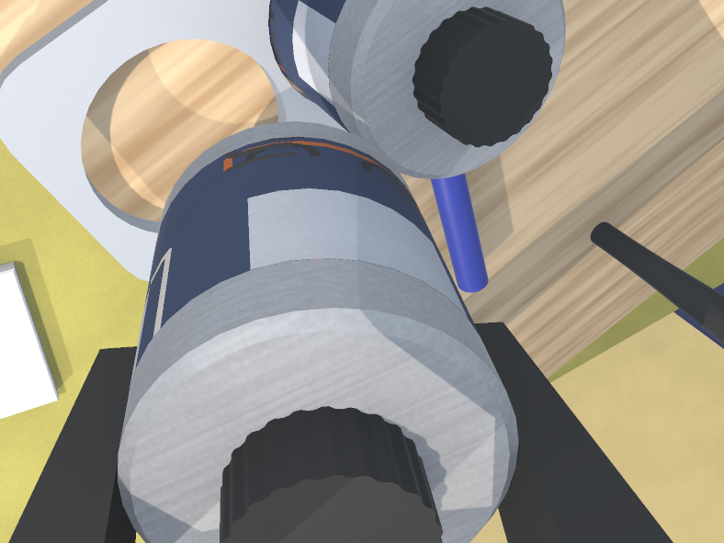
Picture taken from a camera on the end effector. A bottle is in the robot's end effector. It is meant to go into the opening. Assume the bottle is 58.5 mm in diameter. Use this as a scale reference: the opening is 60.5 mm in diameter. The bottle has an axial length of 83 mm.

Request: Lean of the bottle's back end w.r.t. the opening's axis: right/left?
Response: left

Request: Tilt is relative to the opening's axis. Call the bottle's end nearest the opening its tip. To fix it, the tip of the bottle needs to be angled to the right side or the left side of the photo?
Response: It needs to be angled to the left side.

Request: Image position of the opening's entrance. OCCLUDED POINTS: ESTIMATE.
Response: x=189, y=142

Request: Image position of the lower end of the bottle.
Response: x=289, y=239

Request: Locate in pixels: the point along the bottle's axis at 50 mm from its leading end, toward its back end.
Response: x=309, y=385

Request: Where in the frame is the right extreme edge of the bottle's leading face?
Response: x=407, y=232

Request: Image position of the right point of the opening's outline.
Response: x=287, y=127

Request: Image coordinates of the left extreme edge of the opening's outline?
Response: x=82, y=160

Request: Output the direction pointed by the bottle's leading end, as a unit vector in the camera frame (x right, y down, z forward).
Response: [-0.08, -0.46, 0.88]

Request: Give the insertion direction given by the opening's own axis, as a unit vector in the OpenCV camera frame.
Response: [-0.38, -0.46, 0.80]

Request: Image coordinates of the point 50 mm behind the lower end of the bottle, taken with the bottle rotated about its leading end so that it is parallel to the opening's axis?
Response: x=393, y=380

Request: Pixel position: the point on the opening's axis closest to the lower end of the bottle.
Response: x=256, y=245

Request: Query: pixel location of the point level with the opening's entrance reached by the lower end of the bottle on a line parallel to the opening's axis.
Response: x=215, y=139
